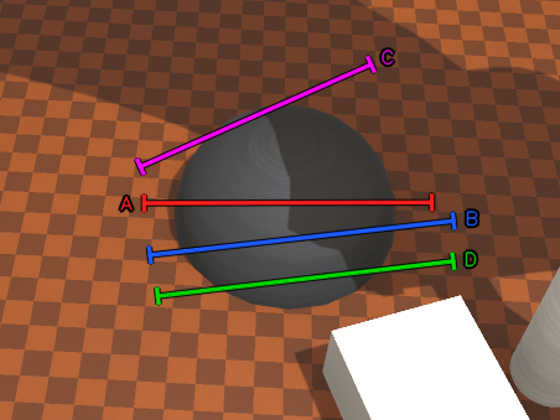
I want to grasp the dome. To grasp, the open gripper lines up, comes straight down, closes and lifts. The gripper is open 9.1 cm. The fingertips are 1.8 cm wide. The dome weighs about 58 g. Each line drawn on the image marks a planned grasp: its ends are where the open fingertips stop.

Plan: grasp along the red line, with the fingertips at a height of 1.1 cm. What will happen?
It's held firmly, and lifts cleanly.
